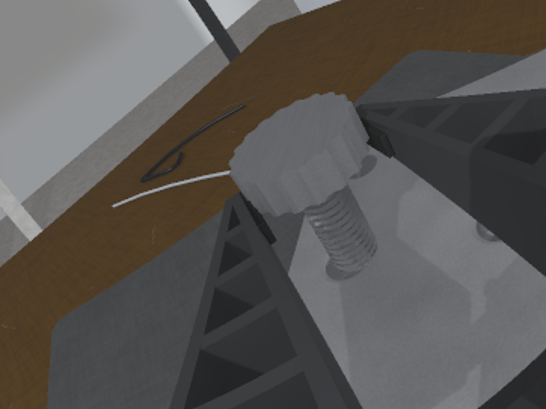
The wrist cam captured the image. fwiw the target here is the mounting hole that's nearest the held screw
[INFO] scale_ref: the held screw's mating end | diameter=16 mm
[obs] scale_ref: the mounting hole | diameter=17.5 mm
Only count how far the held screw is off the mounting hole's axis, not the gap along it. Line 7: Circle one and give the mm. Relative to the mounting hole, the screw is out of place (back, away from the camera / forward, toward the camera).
Forward, toward the camera, 16.8 mm

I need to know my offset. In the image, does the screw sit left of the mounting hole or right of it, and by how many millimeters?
Right of it, 4.1 mm
